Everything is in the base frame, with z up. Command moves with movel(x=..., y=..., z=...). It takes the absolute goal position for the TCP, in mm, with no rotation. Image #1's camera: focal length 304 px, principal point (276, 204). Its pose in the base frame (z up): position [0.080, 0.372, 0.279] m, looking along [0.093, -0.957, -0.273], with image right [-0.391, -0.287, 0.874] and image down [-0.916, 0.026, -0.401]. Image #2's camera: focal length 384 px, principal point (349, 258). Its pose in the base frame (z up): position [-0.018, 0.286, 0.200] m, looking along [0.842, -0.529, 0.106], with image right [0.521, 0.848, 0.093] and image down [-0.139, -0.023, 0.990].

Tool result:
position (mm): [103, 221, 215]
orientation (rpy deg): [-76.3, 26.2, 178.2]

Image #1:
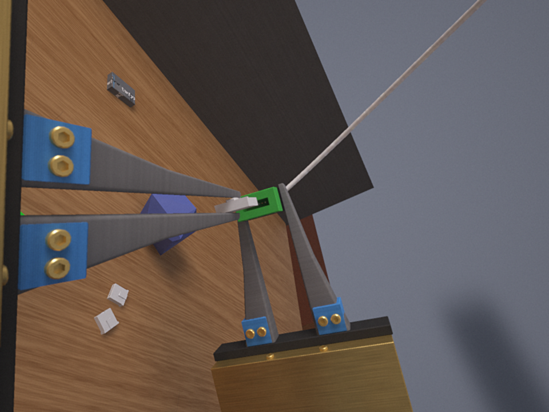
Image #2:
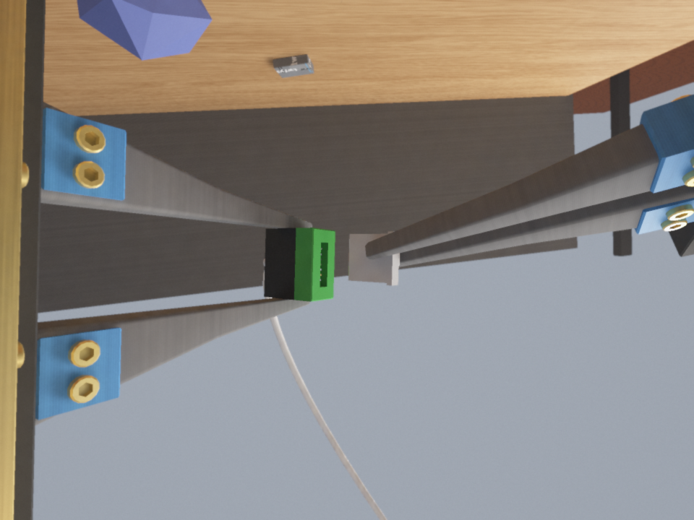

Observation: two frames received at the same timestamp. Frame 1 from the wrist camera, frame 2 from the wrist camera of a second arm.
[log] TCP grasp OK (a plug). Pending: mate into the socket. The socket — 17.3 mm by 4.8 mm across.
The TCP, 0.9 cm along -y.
movel(x=103, y=212, z=215)
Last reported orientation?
[-76.3, 26.2, 178.2]
